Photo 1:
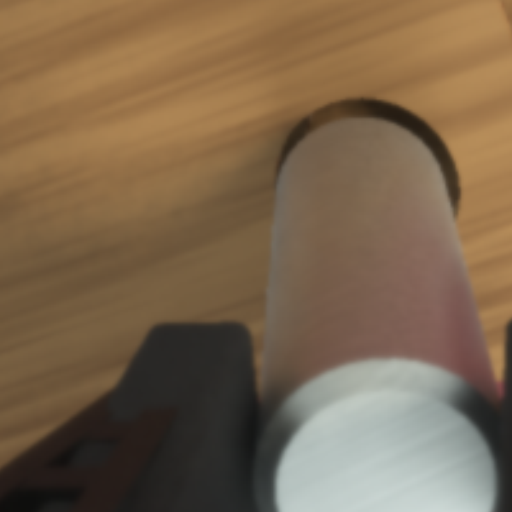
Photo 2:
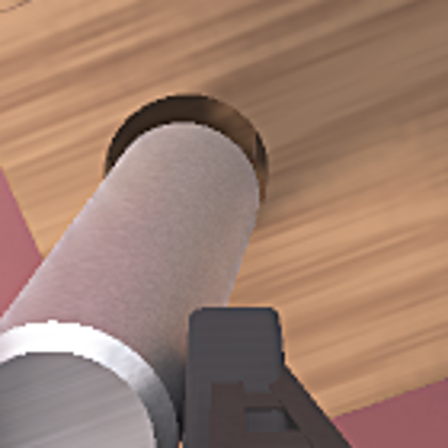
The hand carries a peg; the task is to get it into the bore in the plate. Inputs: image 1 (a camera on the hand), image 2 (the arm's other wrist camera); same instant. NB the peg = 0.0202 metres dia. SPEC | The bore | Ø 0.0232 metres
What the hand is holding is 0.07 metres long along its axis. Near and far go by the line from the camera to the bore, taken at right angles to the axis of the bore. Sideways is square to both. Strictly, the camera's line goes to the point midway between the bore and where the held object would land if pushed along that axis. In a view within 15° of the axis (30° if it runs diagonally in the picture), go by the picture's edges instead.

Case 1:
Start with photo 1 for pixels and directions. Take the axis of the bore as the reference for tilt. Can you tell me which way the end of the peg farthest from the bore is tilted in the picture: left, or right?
Right
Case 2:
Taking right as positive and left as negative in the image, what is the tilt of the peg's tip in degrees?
-10°
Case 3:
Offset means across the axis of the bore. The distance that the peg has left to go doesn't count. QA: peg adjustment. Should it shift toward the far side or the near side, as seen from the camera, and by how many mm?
Far side, 0.8 mm
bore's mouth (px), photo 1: (367, 190)
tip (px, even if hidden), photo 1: (361, 194)
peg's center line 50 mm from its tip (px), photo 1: (376, 373)
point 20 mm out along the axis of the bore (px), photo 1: (336, 246)
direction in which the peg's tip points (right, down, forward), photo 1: [-0.12, -0.40, 0.91]
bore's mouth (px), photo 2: (186, 175)
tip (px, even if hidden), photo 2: (187, 191)
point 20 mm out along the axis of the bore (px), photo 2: (193, 223)
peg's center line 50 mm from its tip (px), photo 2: (110, 340)
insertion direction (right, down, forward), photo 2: [-0.05, -0.40, 0.91]
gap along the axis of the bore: 4.6 mm
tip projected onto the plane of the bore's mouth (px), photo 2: (186, 181)
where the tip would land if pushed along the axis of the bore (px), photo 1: (367, 183)
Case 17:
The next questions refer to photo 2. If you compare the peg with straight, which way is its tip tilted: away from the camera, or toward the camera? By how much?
Away from the camera, 2 degrees
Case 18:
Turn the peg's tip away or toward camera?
toward
